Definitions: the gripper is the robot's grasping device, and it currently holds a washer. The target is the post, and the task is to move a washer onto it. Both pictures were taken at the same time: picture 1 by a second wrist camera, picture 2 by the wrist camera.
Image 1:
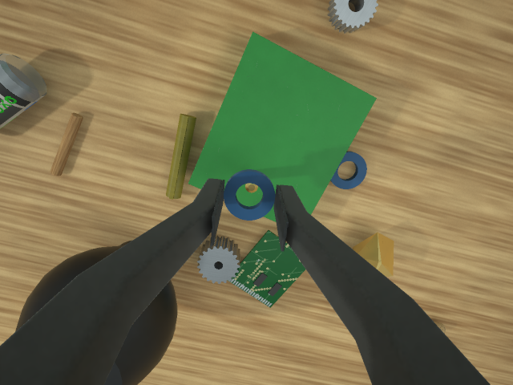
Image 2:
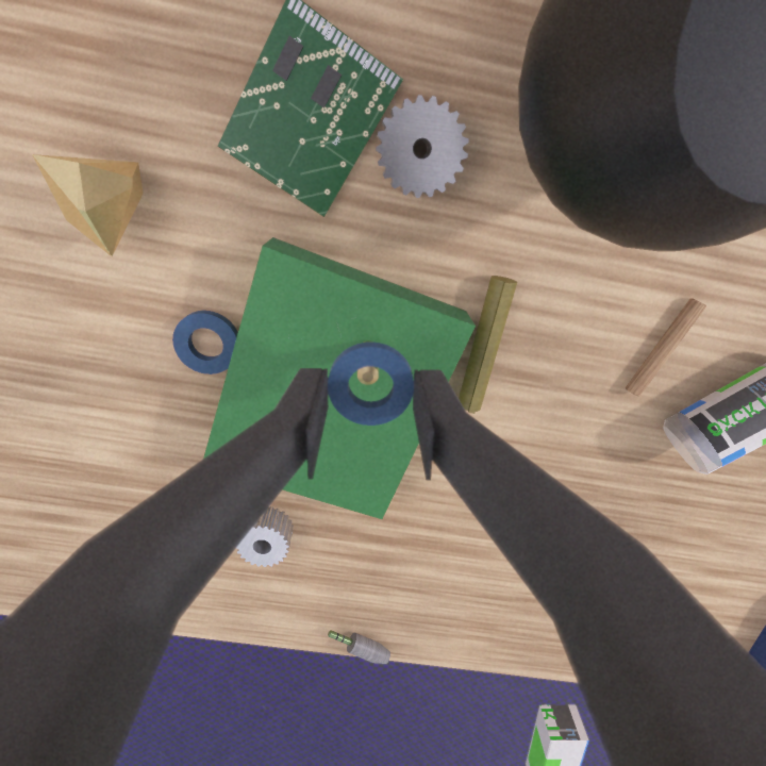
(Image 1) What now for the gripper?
It's lined up and straight, so guide it straight on.
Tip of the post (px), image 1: [251, 187]
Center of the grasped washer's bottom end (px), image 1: [249, 193]
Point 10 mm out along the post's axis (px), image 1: [251, 193]
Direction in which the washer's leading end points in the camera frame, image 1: [-0.03, -0.29, 0.96]
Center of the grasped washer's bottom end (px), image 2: [370, 381]
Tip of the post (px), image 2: [367, 377]
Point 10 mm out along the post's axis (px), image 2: [367, 390]
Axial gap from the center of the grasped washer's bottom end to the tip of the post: 6.6 mm
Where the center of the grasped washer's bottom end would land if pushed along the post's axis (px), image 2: [371, 372]
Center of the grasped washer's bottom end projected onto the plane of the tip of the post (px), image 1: [249, 190]

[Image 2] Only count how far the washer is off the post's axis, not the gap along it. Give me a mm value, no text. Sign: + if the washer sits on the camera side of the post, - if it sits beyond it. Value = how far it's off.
1.5

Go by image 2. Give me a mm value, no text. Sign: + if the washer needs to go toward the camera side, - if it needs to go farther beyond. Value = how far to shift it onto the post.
-1.5
